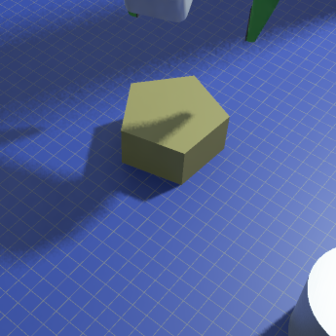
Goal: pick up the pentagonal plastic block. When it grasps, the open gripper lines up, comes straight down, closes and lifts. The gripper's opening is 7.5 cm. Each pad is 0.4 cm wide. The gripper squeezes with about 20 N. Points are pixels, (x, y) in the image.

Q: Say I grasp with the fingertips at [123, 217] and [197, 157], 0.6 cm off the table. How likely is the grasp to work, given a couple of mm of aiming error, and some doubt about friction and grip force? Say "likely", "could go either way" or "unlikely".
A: unlikely
